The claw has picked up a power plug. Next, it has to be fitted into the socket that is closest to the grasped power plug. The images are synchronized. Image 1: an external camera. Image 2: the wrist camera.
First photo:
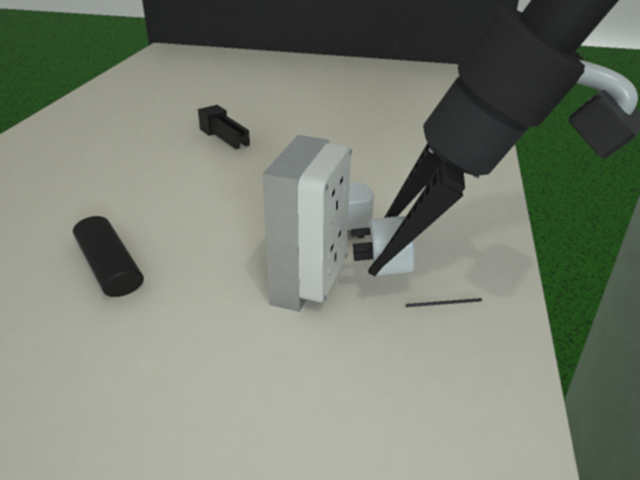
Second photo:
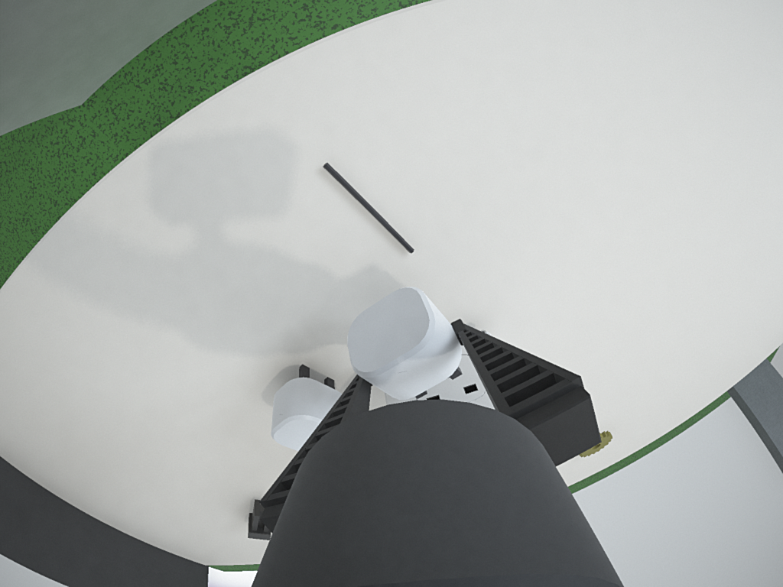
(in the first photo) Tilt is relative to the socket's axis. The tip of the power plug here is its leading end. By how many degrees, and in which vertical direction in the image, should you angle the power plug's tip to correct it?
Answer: 17° up

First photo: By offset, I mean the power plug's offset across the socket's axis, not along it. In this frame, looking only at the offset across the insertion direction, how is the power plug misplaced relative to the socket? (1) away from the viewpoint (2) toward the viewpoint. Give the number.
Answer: 1

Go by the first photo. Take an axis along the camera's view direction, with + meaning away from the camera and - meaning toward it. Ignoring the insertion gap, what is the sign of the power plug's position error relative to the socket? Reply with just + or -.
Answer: +

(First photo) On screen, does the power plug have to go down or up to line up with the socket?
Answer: Down

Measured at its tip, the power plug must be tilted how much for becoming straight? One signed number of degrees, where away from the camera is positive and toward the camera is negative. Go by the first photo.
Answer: +12°
